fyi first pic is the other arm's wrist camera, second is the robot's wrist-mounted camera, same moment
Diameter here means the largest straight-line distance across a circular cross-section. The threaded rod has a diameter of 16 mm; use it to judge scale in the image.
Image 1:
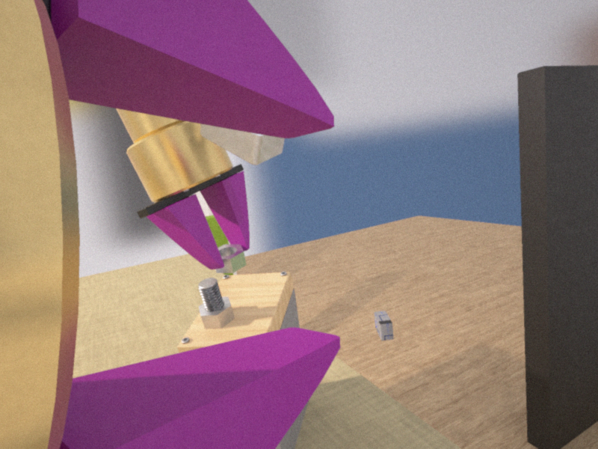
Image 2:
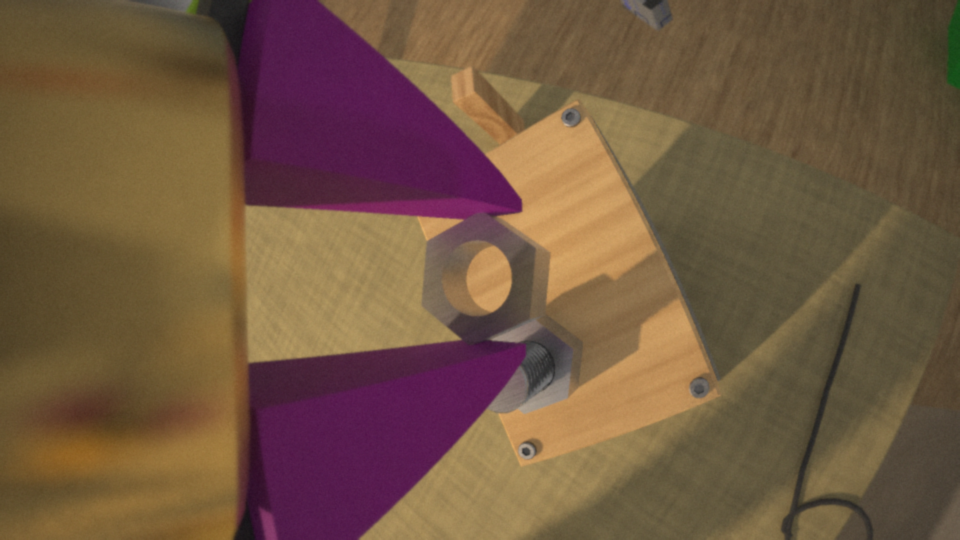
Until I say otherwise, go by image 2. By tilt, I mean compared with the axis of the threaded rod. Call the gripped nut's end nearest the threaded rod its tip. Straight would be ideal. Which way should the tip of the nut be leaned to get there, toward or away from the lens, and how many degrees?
Toward the lens, 4°
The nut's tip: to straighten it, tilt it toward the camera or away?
Toward, by 4°.
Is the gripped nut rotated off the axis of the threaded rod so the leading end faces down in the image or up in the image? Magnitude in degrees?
0°
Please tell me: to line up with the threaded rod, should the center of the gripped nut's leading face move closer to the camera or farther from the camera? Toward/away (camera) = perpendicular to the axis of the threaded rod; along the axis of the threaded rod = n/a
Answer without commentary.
farther
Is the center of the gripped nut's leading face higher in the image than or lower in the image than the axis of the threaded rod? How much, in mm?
25.1 mm higher
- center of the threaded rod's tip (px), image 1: [207, 282]
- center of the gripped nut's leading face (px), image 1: [230, 265]
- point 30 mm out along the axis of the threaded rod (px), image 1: [197, 249]
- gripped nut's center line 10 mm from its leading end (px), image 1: [227, 255]
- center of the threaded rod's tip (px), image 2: [498, 384]
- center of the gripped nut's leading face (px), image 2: [497, 279]
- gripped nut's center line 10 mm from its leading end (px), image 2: [481, 278]
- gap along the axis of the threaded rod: 1.1 mm
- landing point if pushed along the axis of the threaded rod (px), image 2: [499, 279]
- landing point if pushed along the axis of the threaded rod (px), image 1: [230, 266]
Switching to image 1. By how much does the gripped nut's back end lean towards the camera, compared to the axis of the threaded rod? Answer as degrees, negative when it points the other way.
2
